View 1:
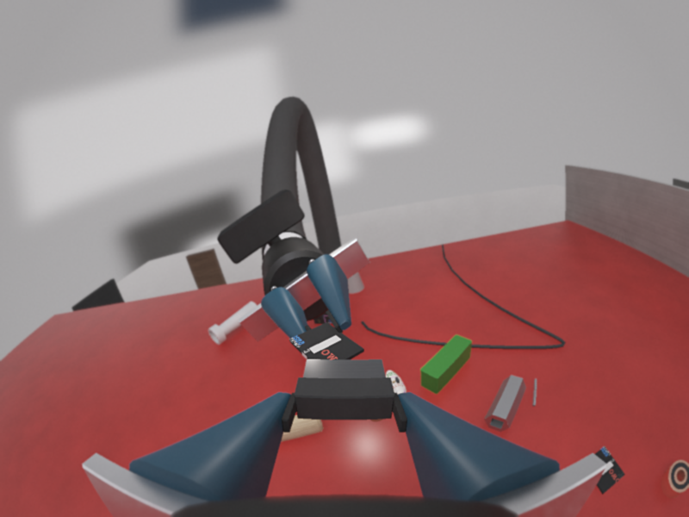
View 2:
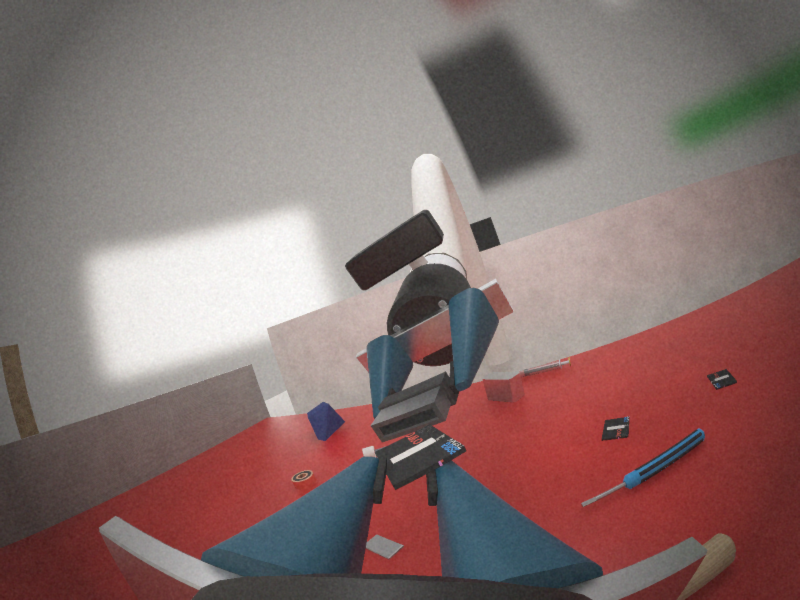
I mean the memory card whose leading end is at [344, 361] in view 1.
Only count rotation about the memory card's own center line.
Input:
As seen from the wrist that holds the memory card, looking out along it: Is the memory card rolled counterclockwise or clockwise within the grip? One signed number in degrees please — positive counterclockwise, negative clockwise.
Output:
26
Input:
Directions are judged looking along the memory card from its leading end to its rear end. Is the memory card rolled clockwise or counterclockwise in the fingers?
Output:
clockwise
